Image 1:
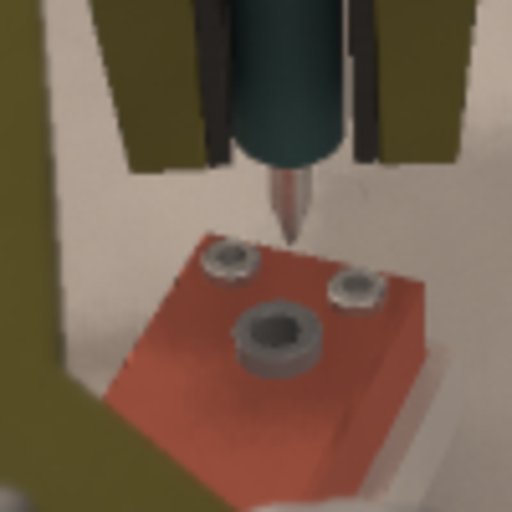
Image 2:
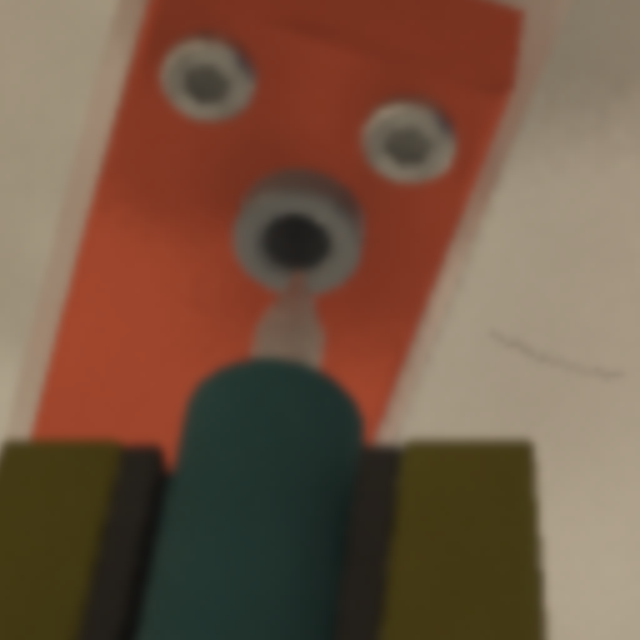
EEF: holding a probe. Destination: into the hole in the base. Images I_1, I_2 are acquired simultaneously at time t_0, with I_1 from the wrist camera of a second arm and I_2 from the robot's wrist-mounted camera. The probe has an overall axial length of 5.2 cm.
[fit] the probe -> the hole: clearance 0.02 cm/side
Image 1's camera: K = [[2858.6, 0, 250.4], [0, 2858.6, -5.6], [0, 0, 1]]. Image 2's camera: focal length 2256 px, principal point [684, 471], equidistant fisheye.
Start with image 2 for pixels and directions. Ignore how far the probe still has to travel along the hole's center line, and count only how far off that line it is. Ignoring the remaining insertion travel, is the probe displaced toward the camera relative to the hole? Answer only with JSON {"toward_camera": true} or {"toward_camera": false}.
{"toward_camera": true}

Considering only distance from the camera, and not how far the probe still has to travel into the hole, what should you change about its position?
Move it farther from the camera

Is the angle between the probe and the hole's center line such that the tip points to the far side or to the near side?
near side

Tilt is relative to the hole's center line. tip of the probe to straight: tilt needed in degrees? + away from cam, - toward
+2°

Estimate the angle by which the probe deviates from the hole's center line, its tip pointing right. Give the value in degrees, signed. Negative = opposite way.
-3

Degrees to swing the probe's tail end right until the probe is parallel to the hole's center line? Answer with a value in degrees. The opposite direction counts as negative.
-3
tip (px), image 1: [290, 244]
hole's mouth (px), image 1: [277, 327]
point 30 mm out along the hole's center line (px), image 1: [262, 94]
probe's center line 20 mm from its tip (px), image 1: [288, 93]
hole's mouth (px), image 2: [295, 246]
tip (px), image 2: [299, 275]
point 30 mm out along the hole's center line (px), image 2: [225, 532]
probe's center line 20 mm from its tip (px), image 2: [265, 481]
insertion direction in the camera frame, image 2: [0.00, -0.63, 0.77]
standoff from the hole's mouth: 8 mm
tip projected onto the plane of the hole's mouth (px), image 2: [316, 206]
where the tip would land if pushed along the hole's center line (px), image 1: [294, 305]

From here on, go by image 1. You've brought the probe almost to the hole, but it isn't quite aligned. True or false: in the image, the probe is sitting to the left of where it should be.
False

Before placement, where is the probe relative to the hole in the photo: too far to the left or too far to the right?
It's too far to the right.

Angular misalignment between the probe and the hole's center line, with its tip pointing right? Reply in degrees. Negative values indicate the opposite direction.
-2

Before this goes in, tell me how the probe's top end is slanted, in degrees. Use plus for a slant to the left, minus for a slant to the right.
-2°
